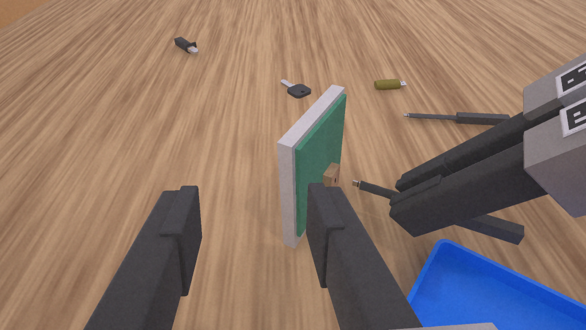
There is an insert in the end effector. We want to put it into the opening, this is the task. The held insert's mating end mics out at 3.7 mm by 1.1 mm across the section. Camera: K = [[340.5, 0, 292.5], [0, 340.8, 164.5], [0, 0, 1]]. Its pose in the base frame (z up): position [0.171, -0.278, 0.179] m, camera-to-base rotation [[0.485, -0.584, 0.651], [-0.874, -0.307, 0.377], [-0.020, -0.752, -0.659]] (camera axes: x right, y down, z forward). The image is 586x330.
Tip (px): (352, 182)
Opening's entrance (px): (335, 180)
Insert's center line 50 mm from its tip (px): (438, 209)
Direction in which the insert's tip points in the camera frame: [-0.90, -0.28, 0.35]

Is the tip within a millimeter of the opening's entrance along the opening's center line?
No
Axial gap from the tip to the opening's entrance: 11 mm
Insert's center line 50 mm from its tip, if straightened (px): (437, 211)
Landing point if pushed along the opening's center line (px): (335, 176)

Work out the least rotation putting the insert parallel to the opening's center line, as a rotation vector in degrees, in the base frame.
[0, 0, -3]

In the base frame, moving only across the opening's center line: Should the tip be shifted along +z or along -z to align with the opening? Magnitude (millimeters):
-z, 3 mm

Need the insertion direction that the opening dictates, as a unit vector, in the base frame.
[0.00, 1.00, 0.00]

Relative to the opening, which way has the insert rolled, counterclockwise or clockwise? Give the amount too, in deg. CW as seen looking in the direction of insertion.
Unclear from this view: somewhere between 46 deg clockwise and 31 deg counterclockwise. A closer look or another angle would help.

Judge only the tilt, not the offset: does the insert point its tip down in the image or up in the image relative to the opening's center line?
Down

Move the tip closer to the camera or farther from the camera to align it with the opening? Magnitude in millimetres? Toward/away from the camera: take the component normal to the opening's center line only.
Can't tell exactly from this view: probably between 7 mm closer and 4 mm farther. A closer look or another angle would help.

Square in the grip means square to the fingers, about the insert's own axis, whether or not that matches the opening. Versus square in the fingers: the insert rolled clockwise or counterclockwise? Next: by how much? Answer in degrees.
Can't tell exactly from this view: somewhere between 25 deg clockwise and 52 deg counterclockwise. I'd look again from closer, or from another side.
